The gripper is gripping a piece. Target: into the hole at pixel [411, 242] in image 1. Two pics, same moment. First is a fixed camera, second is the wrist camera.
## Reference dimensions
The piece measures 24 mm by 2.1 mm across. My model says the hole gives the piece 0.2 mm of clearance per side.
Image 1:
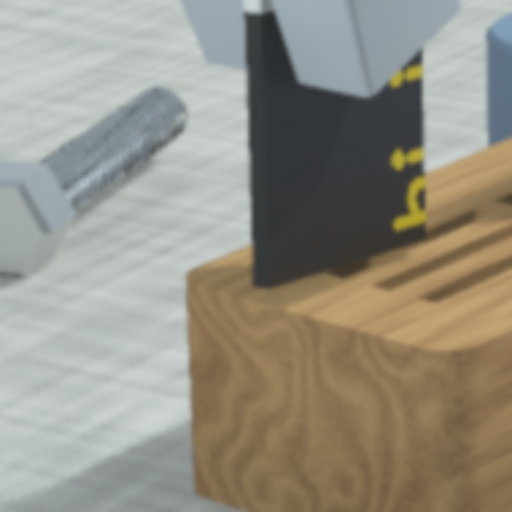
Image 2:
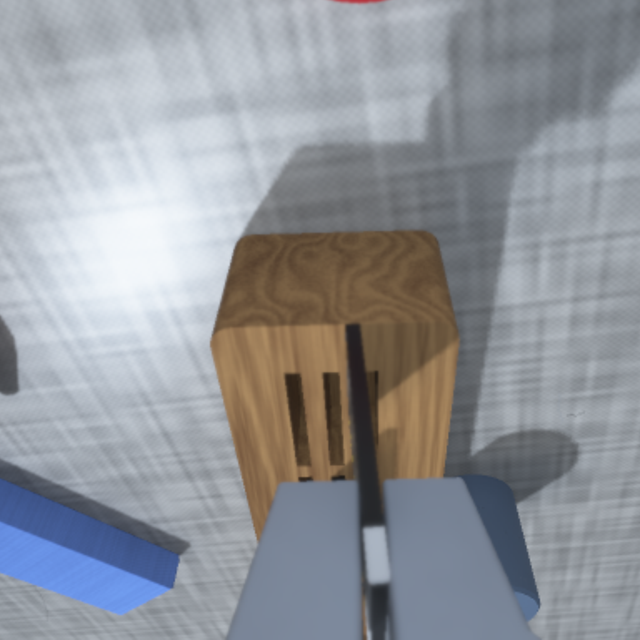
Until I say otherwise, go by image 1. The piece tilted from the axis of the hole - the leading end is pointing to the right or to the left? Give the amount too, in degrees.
0°
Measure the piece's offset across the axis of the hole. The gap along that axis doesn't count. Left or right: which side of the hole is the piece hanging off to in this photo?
left
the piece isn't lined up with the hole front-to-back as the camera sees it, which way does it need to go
back, away from the camera
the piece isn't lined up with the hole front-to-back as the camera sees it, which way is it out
forward, toward the camera
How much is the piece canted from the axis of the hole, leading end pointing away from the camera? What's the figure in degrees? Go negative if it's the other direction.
-6
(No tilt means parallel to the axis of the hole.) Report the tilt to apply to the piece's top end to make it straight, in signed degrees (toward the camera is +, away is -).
+6°
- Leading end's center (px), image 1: (342, 263)
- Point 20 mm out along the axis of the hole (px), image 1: (407, 56)
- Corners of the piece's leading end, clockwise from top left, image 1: (252, 287), (410, 238), (426, 241), (268, 290)
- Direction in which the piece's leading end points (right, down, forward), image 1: [0.02, 0.99, 0.16]
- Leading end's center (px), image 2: (354, 376)
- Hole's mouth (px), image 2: (370, 421)
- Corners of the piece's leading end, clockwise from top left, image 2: (344, 323), (360, 321), (361, 421), (349, 422)
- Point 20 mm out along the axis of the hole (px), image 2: (375, 543)
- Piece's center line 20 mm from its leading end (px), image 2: (367, 511)
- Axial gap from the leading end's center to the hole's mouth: 2.3 mm
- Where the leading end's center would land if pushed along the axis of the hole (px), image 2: (353, 364)
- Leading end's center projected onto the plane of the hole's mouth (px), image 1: (342, 285)
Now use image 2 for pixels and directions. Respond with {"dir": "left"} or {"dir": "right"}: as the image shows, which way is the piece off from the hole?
{"dir": "left"}
